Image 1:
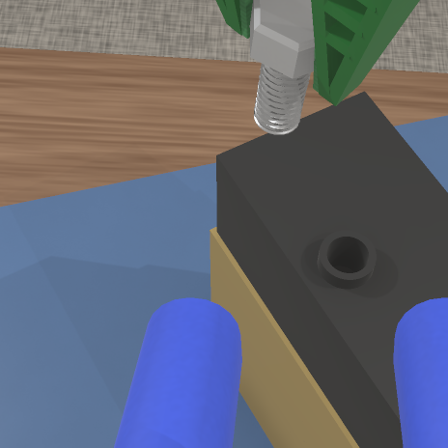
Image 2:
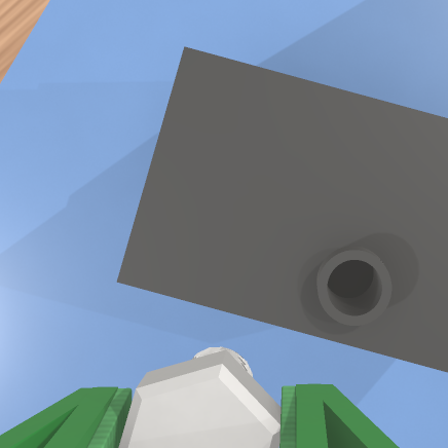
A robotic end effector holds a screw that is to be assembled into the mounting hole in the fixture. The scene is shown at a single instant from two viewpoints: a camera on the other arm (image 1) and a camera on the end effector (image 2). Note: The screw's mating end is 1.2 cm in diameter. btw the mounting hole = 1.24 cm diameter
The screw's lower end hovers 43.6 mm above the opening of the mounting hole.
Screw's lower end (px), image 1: [276, 118]
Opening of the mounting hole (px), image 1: [347, 254]
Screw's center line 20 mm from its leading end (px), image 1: [287, 60]
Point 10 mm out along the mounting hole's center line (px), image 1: [352, 236]
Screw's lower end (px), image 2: [217, 382]
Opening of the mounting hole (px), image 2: [354, 287]
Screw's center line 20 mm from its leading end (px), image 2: [206, 420]
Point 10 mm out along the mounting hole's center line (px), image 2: [358, 297]
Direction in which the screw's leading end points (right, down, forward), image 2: [-0.05, 0.15, 0.99]
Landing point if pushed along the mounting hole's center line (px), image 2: [237, 317]
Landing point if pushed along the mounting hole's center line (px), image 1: [267, 212]
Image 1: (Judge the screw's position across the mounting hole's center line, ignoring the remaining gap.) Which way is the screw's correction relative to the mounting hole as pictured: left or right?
Right
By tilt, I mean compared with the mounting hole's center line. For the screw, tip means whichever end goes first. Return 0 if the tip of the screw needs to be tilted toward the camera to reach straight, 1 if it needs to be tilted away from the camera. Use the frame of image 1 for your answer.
1
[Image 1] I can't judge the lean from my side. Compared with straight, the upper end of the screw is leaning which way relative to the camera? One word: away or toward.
away
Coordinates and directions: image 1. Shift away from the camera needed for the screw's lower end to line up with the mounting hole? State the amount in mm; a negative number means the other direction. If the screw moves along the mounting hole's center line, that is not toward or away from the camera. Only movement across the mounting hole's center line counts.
-9.6
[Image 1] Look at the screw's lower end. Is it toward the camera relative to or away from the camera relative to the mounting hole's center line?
Away
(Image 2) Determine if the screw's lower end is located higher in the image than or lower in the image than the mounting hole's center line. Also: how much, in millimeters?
6.3 mm lower
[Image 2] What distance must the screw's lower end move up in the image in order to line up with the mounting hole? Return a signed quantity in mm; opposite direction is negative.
6.3
